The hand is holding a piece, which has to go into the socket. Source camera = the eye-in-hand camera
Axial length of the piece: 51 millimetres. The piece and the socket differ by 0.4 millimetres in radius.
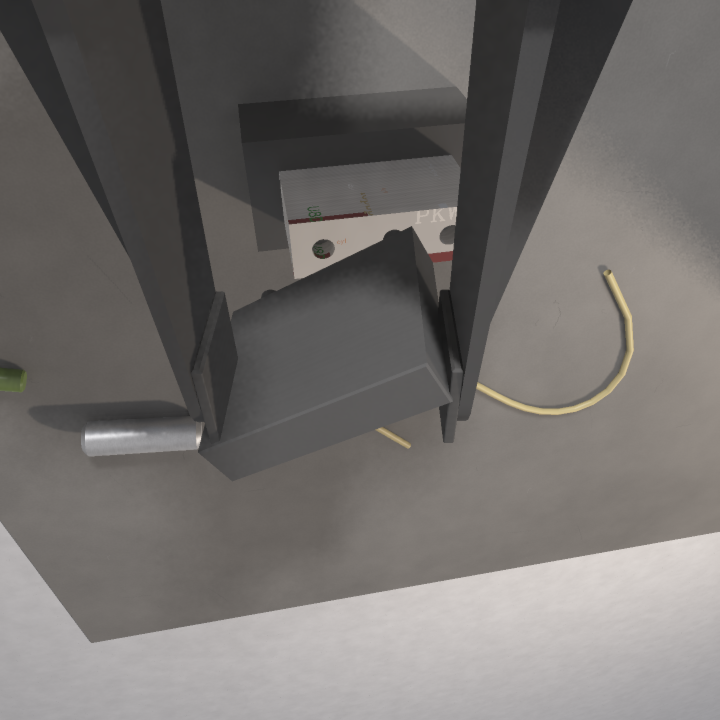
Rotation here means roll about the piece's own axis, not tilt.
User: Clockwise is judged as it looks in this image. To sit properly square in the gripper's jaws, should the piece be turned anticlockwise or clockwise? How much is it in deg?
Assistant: 28.7 deg clockwise

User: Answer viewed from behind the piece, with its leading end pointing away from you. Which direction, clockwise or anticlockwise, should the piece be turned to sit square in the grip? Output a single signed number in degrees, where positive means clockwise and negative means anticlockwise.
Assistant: +28.7

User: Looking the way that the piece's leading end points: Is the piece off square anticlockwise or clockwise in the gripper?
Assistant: Anticlockwise

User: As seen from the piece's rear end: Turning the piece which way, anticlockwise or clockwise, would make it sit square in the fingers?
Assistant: Clockwise
